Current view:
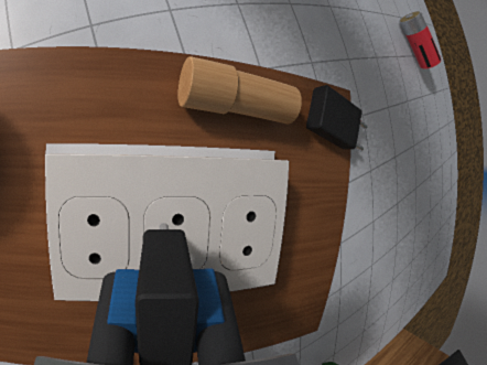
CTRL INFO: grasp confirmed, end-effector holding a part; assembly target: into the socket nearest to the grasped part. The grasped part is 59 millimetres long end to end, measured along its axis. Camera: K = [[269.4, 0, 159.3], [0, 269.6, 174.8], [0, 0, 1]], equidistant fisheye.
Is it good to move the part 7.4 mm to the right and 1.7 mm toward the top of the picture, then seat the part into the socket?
No. Tilt the part's tail end 10° to the right and 7° toward the top of the picture, pivoting on its leading end. Roll it 2° clockwise, as seen from its tail end. Then make that move, and push it straight in.
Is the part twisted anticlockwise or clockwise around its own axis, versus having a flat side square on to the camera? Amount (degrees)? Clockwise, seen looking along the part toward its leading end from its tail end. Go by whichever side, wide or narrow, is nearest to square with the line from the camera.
2° clockwise
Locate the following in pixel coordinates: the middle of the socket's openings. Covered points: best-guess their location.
[177, 238]
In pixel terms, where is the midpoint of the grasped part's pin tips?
[163, 245]
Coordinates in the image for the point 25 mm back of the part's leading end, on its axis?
[164, 274]
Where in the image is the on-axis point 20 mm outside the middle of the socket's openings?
[188, 253]
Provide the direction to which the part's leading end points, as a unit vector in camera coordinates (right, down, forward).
[0.00, -0.21, 0.98]
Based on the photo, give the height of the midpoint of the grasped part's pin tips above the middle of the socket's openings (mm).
3.9
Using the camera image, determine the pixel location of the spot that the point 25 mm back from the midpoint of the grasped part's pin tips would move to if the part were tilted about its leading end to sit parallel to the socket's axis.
[176, 267]
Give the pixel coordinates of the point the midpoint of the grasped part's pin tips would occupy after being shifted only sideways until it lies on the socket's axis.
[179, 241]
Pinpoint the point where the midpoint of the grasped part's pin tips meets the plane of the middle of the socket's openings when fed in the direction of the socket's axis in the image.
[162, 242]
